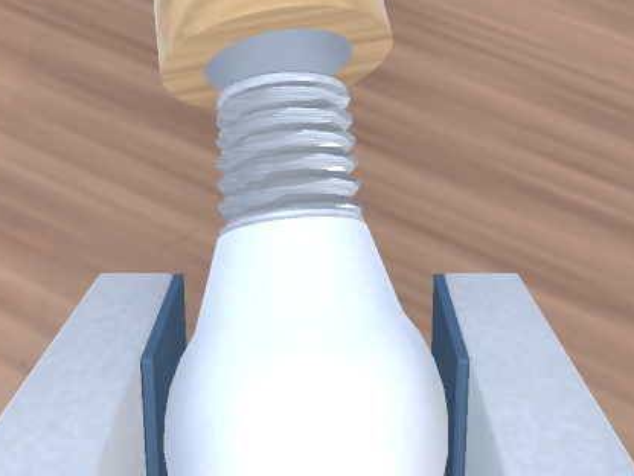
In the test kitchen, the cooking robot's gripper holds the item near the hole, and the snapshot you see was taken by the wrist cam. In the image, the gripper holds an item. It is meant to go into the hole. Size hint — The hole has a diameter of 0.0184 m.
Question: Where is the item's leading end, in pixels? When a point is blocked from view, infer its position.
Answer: (282, 95)
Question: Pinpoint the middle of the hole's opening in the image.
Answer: (279, 64)
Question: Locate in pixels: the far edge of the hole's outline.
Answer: (284, 91)
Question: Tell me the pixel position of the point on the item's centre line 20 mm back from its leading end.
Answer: (295, 262)
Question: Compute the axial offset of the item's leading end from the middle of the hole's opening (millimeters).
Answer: 3
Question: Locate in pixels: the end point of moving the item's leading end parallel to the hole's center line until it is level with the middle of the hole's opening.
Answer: (278, 74)
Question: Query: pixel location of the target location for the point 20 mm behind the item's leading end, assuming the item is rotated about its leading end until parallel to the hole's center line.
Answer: (311, 259)
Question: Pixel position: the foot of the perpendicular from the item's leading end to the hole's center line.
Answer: (283, 85)
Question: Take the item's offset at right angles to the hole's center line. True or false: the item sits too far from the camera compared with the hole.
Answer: True
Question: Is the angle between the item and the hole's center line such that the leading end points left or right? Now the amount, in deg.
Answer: 5° right
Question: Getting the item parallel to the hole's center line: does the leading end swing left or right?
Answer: Left
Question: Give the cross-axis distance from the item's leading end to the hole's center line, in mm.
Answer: 3
